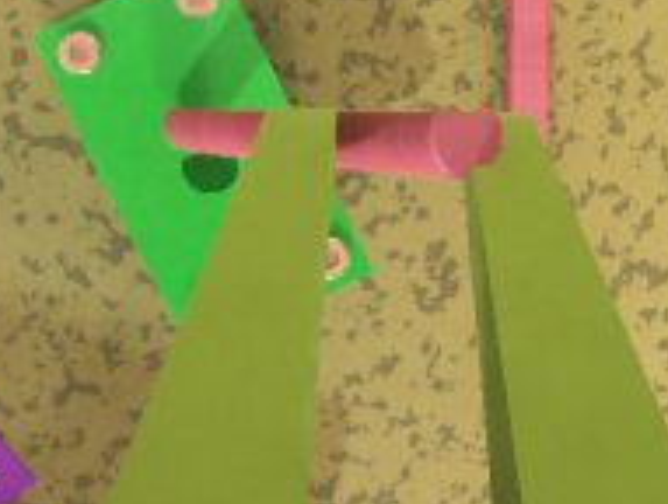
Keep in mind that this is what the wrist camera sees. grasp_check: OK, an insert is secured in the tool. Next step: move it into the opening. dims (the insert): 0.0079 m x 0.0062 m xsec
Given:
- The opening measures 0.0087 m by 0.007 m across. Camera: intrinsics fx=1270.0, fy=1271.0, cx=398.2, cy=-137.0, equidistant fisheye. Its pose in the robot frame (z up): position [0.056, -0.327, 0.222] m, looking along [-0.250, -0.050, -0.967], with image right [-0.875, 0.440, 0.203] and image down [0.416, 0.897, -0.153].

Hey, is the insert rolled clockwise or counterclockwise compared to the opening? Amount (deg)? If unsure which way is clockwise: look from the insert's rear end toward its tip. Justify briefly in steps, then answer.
Across its tip, its midline runs from [187, 145] to [188, 103]
Matched to the opening, that would run from [196, 142] to [179, 105]
So it's rolled about 28° clockwise
Answer: 28° clockwise
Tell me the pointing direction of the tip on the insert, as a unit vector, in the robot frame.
[0.26, -0.09, -0.96]
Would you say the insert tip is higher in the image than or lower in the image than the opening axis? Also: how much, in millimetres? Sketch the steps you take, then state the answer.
Tip at [188, 124], opening at [209, 164]
Gap along the axis ≈ 2.5 mm
Pushed straight in, it lands at [187, 123]
Its miss has a component of 41.0 px up in the image
Scale that way ≈ 6.61 px/mm
Offset = 41.0 / 6.61 = 6.2 mm
Answer: 6.2 mm higher
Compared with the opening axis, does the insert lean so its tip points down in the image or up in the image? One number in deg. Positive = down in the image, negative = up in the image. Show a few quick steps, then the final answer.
Tip at [188, 124]
50 mm back along its center line: [327, 131]
If it were straight, that would be at [206, 147]
The difference has a component of 14.9 px up in the image
At about 8.98 px/mm, that's 14.9 / 8.98 = 1.7 mm
Its rear end leans asin(1.7 / 50) = 2° that way, so its tip points down in the image
Answer: 2
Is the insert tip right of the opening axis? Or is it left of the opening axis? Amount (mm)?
3.4 mm left
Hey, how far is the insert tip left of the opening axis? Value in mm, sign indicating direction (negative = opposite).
3.4
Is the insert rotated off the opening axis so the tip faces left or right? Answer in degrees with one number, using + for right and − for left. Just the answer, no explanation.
-16
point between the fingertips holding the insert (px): [399, 129]
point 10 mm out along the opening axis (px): [213, 170]
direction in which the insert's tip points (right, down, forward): [-0.46, 0.17, 0.87]
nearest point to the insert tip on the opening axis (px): [210, 166]
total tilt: 16°
